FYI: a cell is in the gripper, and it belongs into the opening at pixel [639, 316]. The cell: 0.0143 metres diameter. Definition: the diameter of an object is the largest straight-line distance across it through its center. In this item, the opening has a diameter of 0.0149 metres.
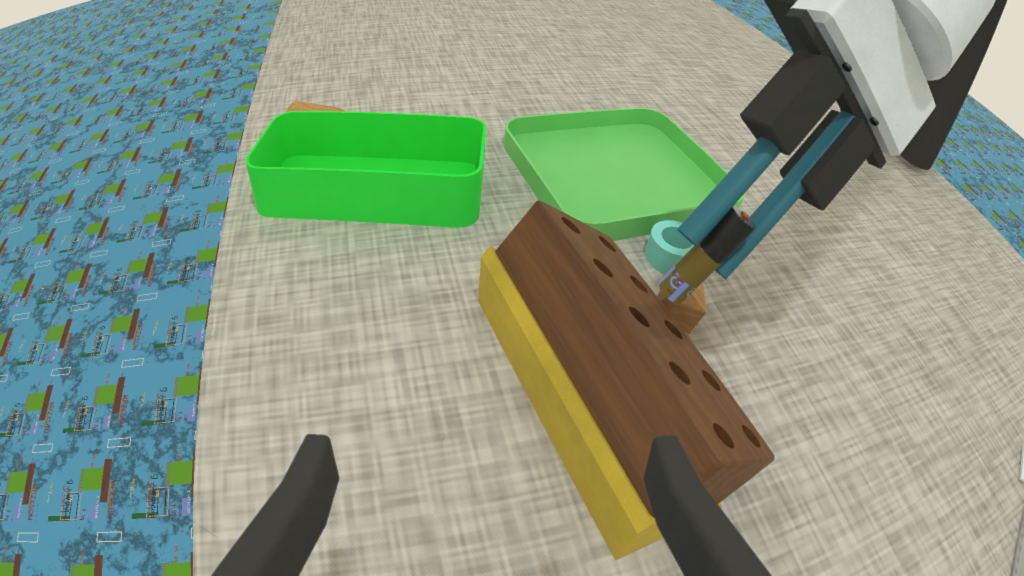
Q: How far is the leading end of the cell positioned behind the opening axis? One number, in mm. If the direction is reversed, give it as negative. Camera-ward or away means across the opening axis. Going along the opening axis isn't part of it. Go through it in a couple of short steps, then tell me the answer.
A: Tip at (669,292), opening at (639,316)
Gap along the axis ≈ 24.7 mm
Pushed straight in, it lands at (633,329)
Its miss has a component of 12.9 px toward the viewer
Scale that way ≈ 0.56 px/mm
Offset = 12.9 / 0.56 = 23.0 mm
=> -23.0
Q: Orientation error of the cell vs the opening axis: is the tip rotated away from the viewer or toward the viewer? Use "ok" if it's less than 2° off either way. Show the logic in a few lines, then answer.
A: If it were straight, the cell would be seen about 79° from end-on
It's seen about 68° from end-on
Its tail end leans 79 - 68 = 11° toward the viewer, so its tip points away from the viewer
=> away
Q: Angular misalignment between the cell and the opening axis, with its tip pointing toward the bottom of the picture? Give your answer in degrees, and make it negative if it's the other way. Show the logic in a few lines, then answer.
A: Tip at (669,292)
50 mm back along its center line: (744,216)
If it were straight, that would be at (744,213)
The difference has a component of 1.5 px toward the bottom of the picture
At about 2.29 px/mm, that's 1.5 / 2.29 = 0.7 mm
Its tail end leans asin(0.7 / 50) = 1° that way, so its tip points toward the top of the picture
=> -1
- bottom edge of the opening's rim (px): (649,327)
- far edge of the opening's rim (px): (641,314)
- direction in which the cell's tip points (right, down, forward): [-0.52, 0.65, 0.55]
